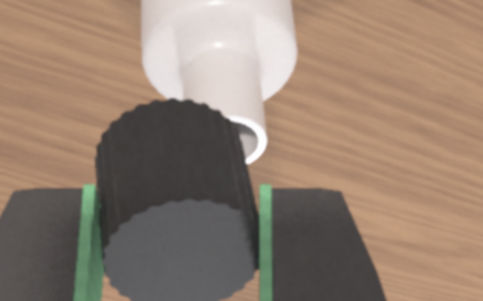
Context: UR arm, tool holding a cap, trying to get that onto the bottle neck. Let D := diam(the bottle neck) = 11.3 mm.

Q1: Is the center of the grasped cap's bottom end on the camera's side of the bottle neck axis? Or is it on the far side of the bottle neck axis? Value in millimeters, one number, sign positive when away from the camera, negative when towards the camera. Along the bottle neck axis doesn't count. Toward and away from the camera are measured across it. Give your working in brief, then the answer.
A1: Leading end at [169, 156], bottle neck at [225, 143]
Gap along the axis ≈ 8.8 mm
Pushed straight on, it lands at [168, 104]
Its miss has a component of 41.4 px towards the camera
Scale that way ≈ 5.06 px/mm
Offset = 41.4 / 5.06 = 8.2 mm
Answer: -8.2

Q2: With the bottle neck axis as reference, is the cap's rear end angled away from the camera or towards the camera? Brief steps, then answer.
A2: If it were straight, the cap would be seen about 50° from end-on
It's seen about 42° from end-on
Its rear end leans 50 - 42 = 8° towards the camera, so its leading end points away from the camera
Answer: towards

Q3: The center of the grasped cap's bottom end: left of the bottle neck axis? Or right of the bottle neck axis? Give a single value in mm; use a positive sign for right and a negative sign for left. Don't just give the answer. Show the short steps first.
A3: Leading end at [169, 156], bottle neck at [225, 143]
Gap along the axis ≈ 8.8 mm
Pushed straight on, it lands at [168, 104]
Its miss has a component of 55.6 px left
Scale that way ≈ 7.52 px/mm
Offset = 55.6 / 7.52 = 7.4 mm
Answer: -7.4

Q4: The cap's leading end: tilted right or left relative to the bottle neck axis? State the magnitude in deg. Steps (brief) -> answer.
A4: Leading end at [169, 156]
10 mm back along its center line: [177, 212]
If it were straight, that would be at [171, 221]
The difference has a component of 7.1 px right
At about 8.43 px/mm, that's 7.1 / 8.43 = 0.8 mm
Its rear end leans asin(0.8 / 10) = 5° that way, so its leading end points left
Answer: left, 5 degrees

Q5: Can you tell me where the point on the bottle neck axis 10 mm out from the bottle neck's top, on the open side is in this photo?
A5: [229, 201]

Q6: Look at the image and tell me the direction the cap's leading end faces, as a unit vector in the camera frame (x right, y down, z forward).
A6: [-0.15, -0.73, 0.67]
